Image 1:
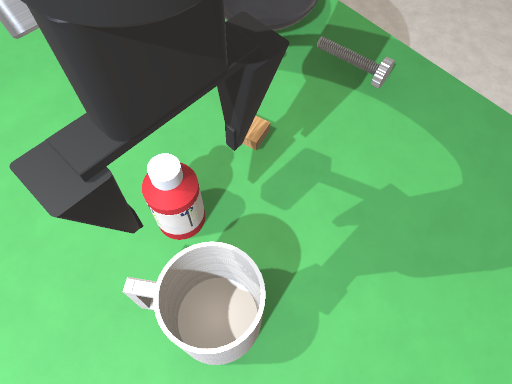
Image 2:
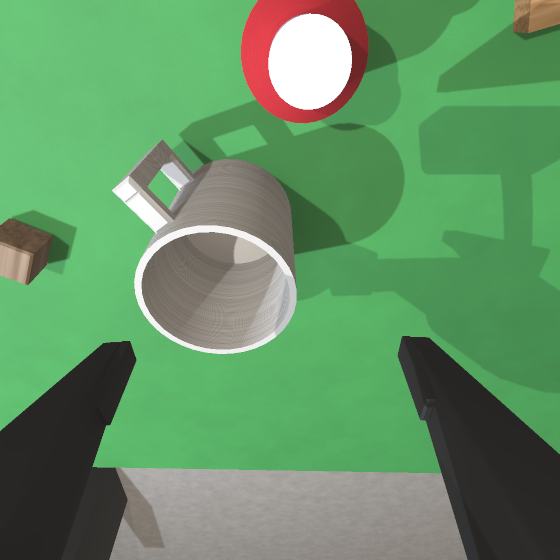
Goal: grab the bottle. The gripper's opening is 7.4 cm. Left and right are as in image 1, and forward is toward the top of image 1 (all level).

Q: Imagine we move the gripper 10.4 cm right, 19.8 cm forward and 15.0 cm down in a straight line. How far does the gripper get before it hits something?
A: All the way
